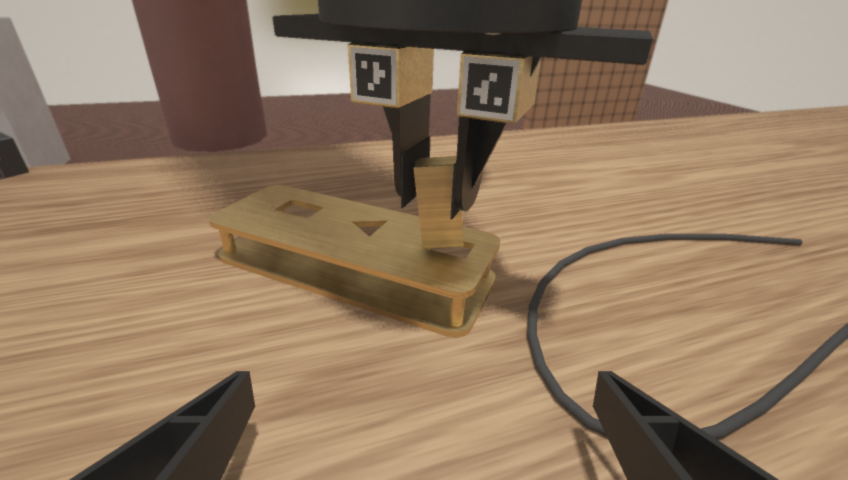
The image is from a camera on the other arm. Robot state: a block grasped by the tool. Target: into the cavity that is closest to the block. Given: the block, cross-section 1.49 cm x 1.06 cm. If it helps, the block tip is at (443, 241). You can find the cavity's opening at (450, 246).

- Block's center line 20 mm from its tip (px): (439, 190)
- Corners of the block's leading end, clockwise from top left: (424, 235), (463, 234), (463, 247), (422, 248)
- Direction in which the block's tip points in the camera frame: [0.09, 0.89, 0.45]
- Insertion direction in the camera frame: [-0.02, 0.86, 0.51]
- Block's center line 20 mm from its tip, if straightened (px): (446, 192)
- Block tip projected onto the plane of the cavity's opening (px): (443, 246)
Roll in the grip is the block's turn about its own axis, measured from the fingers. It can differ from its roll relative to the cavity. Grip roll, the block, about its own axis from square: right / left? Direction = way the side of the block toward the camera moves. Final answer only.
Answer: Right
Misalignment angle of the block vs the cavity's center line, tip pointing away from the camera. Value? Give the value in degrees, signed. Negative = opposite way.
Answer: -3
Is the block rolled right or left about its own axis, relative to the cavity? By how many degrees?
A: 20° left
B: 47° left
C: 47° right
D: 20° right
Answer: D
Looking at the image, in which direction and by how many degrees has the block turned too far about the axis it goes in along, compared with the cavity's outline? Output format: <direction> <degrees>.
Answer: counterclockwise 20
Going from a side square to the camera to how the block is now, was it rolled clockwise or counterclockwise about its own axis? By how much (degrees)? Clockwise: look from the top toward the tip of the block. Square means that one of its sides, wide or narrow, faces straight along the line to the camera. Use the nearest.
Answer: Clockwise, 4°
